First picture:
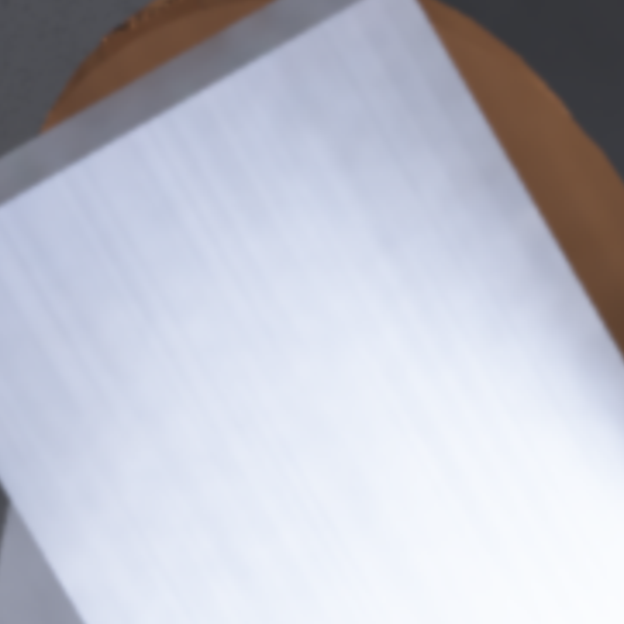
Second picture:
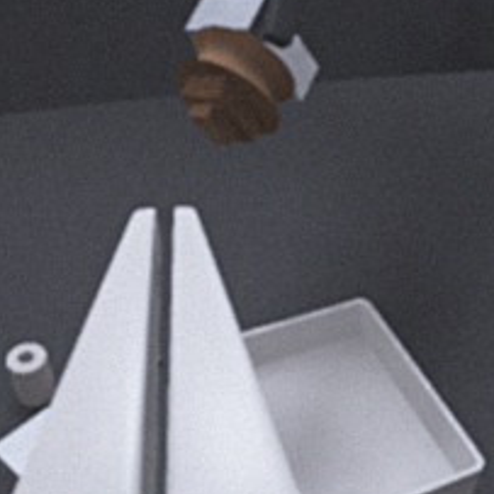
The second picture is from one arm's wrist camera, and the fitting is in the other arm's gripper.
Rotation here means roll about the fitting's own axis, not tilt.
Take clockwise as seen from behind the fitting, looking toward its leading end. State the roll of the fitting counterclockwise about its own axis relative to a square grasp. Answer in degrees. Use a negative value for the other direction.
28
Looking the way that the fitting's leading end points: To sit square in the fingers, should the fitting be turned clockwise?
yes
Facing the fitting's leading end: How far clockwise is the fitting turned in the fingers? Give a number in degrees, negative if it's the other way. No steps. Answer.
28
